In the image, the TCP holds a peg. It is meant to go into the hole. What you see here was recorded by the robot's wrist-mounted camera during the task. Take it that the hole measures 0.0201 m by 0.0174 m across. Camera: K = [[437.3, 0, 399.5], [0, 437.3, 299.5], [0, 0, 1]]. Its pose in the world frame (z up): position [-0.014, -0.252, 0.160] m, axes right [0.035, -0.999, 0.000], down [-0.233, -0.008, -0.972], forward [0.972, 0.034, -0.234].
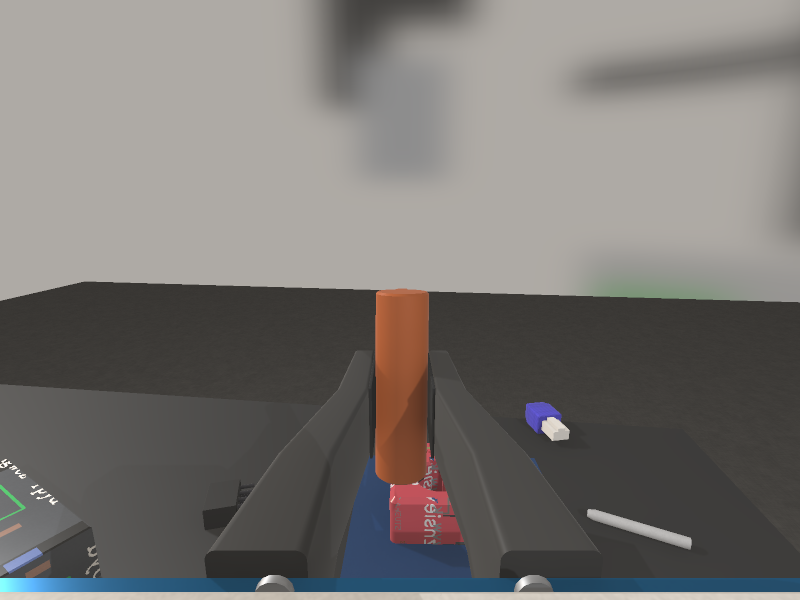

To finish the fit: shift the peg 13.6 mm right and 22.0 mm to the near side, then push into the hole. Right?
No. That move goes the wrong way. Tilt the peg's upper end 7 deg to the near side, pivoting on its leading end. Shift the peg 13.6 mm right and 22.0 mm to the far side. Then slide it straight in.
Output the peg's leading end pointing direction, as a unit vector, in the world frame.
[-0.12, 0.00, -0.99]
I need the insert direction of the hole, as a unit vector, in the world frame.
[0.00, 0.00, -1.00]
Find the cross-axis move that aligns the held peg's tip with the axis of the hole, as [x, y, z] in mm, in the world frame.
[21.8, -14.1, 0.0]
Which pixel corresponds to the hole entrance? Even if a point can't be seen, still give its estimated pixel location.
[438, 475]
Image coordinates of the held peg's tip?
[401, 472]
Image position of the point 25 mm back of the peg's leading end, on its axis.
[401, 400]
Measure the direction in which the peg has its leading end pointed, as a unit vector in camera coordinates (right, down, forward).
[-0.01, 0.99, 0.12]
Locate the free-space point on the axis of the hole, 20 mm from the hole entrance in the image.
[439, 429]
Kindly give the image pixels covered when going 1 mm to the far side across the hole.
1.6
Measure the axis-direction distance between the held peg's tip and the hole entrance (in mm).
16.1
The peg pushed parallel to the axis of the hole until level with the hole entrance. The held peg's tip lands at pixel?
[400, 513]
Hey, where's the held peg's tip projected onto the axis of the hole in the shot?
[439, 438]
